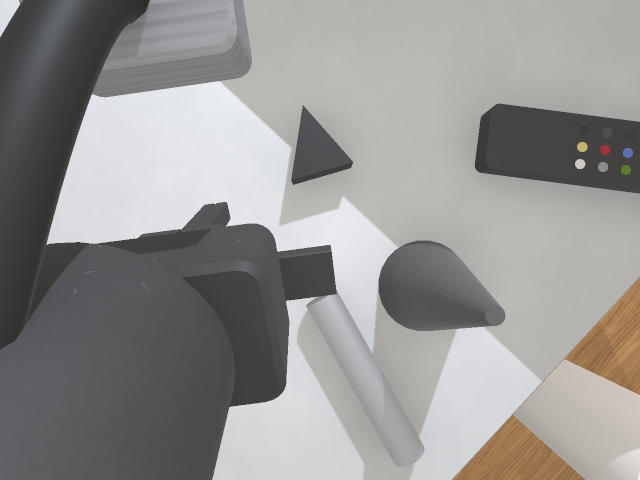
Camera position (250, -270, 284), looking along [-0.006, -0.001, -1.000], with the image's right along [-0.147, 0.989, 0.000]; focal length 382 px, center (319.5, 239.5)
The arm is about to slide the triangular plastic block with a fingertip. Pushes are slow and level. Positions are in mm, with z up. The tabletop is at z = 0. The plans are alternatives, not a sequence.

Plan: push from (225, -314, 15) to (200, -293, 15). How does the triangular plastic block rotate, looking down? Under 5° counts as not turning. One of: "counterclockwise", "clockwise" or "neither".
counterclockwise

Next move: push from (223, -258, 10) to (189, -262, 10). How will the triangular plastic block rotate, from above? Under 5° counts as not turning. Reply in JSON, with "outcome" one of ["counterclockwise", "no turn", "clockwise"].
{"outcome": "counterclockwise"}

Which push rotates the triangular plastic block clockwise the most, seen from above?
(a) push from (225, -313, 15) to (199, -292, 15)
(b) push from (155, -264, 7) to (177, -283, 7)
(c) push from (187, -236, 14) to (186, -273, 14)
(c)

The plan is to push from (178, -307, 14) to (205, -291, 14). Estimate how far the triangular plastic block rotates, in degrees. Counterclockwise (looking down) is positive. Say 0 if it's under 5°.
23

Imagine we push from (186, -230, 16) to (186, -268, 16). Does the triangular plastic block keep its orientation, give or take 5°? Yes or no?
No

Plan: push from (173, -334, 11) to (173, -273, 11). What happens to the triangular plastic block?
It slides, and turns clockwise by about 55° (seen from above).

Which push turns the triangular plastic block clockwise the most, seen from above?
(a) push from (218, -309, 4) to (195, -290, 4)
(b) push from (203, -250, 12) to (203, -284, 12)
(b)
